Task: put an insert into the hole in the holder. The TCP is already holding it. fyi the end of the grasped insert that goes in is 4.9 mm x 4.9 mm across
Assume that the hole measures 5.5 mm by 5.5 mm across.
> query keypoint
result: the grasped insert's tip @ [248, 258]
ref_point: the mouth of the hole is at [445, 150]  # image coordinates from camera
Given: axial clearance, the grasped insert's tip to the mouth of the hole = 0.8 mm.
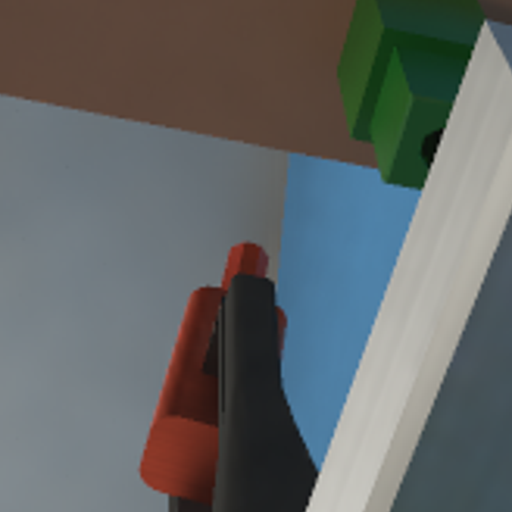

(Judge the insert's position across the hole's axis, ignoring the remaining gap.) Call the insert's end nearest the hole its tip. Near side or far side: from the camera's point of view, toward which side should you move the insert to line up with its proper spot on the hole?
Near side
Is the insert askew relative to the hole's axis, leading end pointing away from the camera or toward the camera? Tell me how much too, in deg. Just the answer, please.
0°
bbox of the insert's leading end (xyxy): [227, 241, 268, 275]
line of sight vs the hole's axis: 28°
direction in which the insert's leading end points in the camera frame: [0.14, -0.51, 0.85]
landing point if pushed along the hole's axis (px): [248, 255]
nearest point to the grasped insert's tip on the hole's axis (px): [446, 153]
